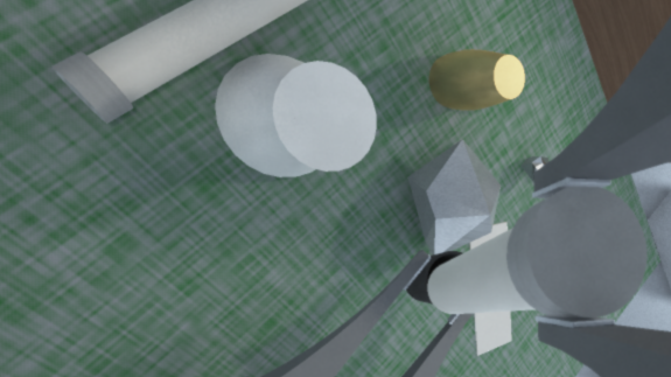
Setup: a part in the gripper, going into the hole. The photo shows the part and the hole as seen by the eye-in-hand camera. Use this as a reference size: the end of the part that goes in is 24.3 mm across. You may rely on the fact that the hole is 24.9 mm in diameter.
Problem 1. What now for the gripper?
Swing the part's tail end 4 degrees toward the bottom of the picture, pivoting on its tip. Shift the part 2.3 mm to the right and 4.1 mm toward the top of the picture. Then push it straight in.
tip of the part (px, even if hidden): [453, 288]
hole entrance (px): [452, 279]
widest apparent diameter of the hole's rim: 51 px
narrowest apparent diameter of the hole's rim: 50 px
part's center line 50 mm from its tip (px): [483, 279]
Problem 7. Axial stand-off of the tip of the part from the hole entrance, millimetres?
Hard to tell when looking along the axis: roughly 4 to 30 mm. A side view would help.
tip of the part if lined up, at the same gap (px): [458, 279]
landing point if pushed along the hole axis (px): [448, 287]
